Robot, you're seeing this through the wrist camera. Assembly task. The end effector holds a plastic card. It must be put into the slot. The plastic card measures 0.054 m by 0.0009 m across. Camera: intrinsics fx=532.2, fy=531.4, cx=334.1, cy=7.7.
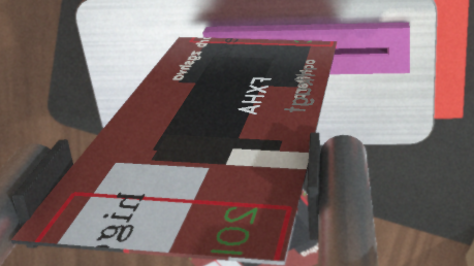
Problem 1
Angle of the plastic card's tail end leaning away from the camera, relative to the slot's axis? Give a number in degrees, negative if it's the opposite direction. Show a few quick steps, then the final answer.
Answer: If it were straight, the plastic card would be seen about 28° from end-on
It's seen about 32° from end-on
Its tail end leans 32 - 28 = 4° away from the camera, so its leading end points towards the camera
Final answer: 4

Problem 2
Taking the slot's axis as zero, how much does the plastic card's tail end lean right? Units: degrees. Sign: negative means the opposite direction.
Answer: -3

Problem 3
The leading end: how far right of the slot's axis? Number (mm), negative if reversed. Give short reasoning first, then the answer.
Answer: Leading end at (256, 39), slot at (306, 52)
Gap along the axis ≈ 3.2 mm
Pushed straight in, it lands at (258, 35)
Its miss has a component of 51.1 px left
Scale that way ≈ 2.94 px/mm
Offset = 51.1 / 2.94 = 17.4 mm
Final answer: -17.4

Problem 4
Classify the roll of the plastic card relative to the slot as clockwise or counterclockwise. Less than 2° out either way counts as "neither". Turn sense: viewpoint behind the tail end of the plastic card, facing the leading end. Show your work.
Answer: Across its leading end, its midline runs from (183, 37) to (332, 42)
Matched to the slot, that would run from (183, 39) to (332, 40)
So it's rolled about 1° clockwise
Final answer: neither
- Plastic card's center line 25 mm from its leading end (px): (235, 79)
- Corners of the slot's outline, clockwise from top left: (227, 51), (387, 48), (387, 54), (228, 57)
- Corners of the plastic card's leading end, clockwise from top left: (182, 36), (332, 41), (332, 43), (183, 39)
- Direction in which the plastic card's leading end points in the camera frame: [0.12, -0.41, 0.90]
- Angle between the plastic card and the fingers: 8°
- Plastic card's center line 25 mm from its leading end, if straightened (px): (240, 77)
